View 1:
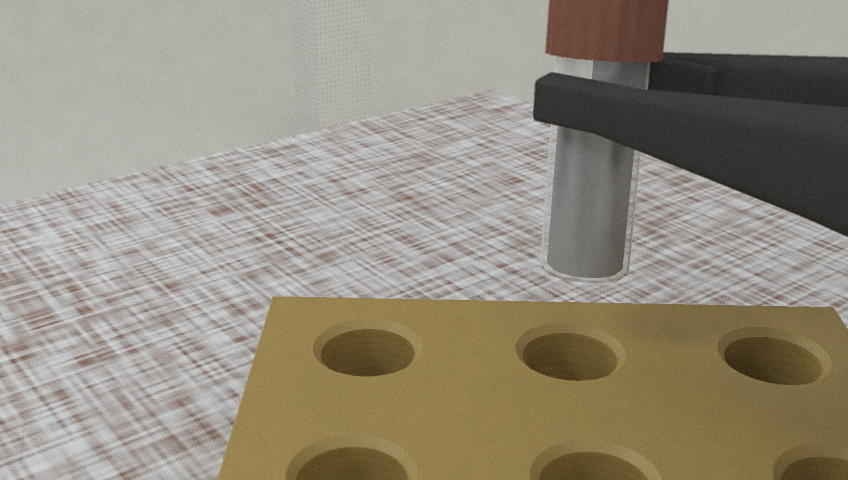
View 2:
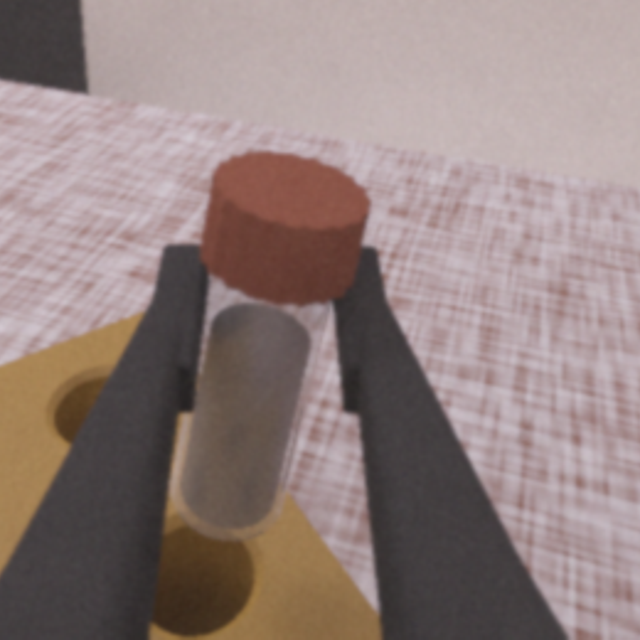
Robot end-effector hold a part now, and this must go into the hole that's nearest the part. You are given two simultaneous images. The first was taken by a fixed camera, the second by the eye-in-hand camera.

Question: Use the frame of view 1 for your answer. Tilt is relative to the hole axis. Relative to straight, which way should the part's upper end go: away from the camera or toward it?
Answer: Its upper end should go toward the camera.

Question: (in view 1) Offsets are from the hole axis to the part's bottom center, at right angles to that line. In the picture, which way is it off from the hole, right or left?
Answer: right

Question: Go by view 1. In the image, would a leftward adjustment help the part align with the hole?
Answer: Yes

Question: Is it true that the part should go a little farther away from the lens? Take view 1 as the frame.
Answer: No

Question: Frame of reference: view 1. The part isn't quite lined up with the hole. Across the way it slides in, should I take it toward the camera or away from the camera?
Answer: toward
